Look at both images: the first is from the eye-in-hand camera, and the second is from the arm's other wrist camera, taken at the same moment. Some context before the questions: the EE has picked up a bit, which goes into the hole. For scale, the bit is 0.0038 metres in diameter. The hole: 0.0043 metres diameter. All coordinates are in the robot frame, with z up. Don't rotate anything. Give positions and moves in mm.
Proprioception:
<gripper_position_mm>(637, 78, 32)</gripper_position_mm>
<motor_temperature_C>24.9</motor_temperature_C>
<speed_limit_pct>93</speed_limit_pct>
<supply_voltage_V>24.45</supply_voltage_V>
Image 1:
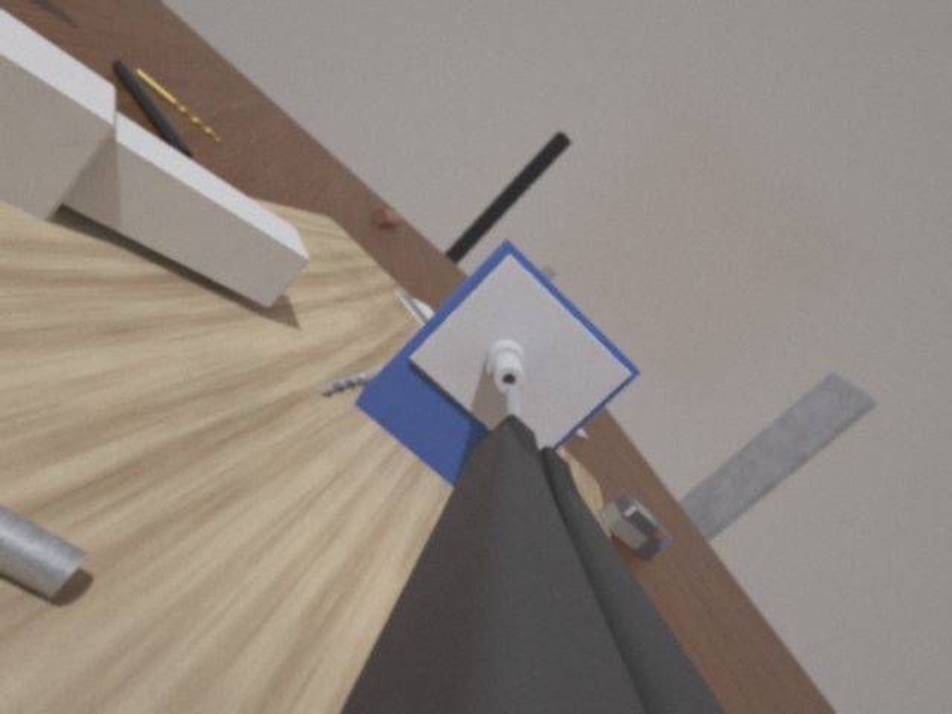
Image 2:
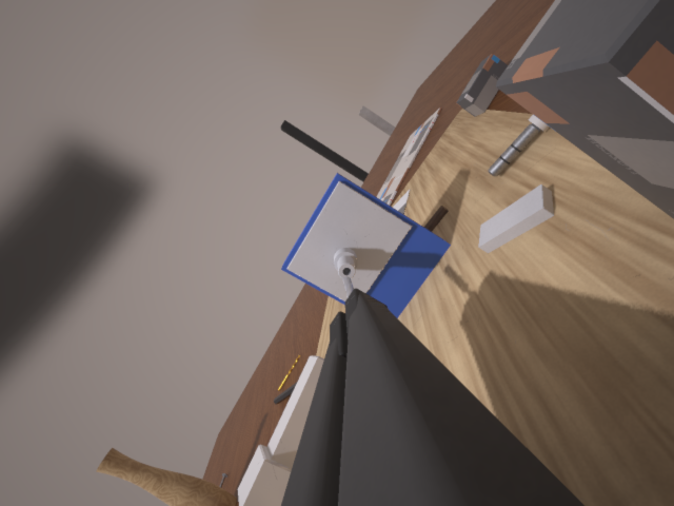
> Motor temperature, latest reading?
24.9 C
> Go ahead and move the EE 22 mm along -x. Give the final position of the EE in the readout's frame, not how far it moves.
(615, 78, 32)
